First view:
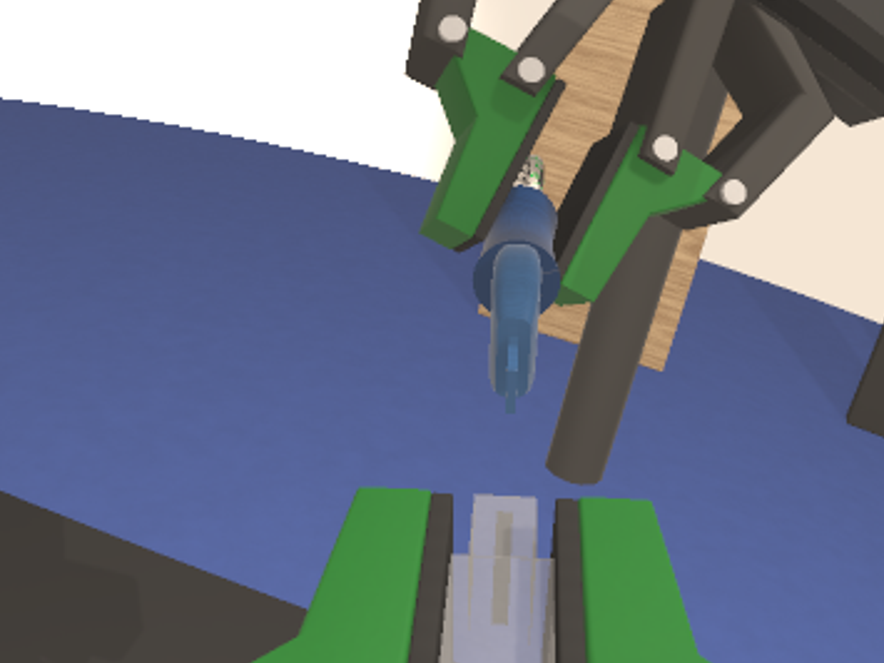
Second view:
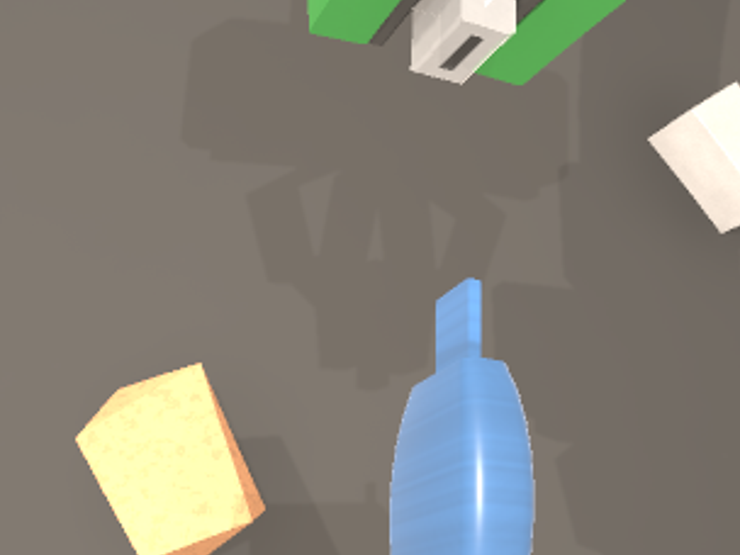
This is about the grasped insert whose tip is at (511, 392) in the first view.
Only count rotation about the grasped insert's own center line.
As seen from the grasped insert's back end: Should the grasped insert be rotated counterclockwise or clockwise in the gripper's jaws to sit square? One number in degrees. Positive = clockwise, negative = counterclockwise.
-27
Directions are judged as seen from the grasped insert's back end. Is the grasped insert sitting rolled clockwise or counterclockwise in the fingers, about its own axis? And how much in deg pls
clockwise, 27°
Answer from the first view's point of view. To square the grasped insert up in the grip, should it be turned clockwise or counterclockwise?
clockwise
